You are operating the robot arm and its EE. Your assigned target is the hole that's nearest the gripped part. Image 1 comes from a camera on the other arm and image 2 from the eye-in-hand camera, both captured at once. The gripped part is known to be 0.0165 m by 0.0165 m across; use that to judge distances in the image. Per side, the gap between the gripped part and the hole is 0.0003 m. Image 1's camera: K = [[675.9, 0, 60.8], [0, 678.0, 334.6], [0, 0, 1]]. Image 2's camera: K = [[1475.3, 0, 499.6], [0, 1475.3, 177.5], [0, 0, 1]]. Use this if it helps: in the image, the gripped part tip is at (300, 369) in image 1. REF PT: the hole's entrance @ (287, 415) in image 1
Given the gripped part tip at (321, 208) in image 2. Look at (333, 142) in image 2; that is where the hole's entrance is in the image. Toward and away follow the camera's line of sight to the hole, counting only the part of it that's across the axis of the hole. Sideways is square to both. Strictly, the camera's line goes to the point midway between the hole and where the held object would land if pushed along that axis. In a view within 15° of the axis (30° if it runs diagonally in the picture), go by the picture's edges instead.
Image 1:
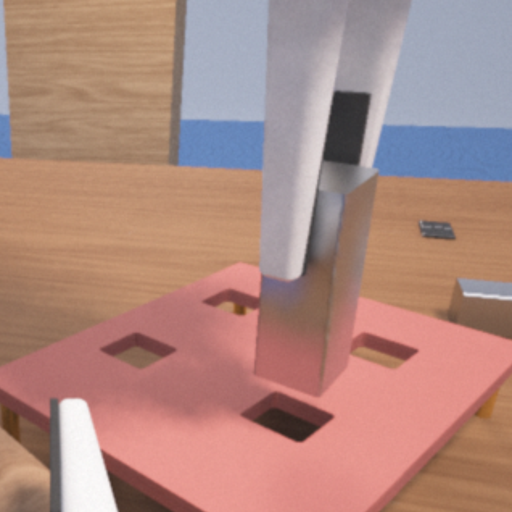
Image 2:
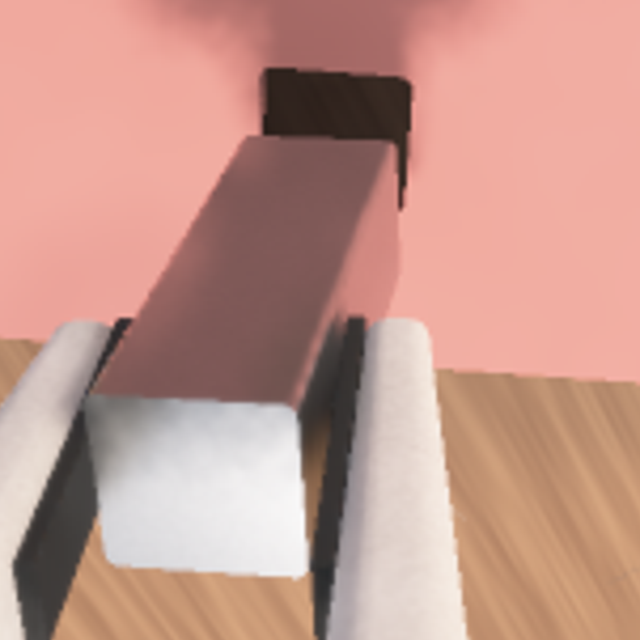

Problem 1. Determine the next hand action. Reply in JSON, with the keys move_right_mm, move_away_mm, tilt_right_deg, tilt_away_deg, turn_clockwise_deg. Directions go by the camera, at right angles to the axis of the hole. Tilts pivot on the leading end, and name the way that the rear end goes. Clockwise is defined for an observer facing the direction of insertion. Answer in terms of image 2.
{"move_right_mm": -0.2, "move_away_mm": -1.6, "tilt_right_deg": 6, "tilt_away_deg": -2, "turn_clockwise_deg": 5}
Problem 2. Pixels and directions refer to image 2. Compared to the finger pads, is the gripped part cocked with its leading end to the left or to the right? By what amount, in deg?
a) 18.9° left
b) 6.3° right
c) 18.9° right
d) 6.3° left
b
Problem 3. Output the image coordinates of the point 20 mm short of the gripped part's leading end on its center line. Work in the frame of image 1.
(309, 295)
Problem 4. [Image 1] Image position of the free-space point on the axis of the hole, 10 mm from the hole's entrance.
(292, 380)
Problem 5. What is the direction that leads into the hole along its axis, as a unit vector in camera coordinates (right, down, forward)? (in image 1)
[0.02, 0.89, 0.45]
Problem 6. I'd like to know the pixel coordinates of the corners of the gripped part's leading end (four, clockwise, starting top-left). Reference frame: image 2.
(239, 135), (396, 141), (400, 280), (251, 272)
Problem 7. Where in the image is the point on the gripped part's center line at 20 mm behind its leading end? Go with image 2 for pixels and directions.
(278, 306)
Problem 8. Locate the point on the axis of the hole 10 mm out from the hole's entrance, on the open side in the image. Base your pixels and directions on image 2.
(325, 180)
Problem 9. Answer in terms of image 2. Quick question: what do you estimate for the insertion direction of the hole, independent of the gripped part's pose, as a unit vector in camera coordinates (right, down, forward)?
[-0.02, -0.43, 0.90]
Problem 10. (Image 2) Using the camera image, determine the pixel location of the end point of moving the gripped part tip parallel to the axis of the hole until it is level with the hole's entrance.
(332, 154)
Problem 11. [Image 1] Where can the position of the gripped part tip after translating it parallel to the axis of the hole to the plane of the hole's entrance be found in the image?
(293, 418)
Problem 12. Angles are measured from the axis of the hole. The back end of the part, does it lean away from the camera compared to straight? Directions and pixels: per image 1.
No
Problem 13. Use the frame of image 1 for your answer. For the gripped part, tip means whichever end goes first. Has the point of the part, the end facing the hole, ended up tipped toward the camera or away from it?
Away from it
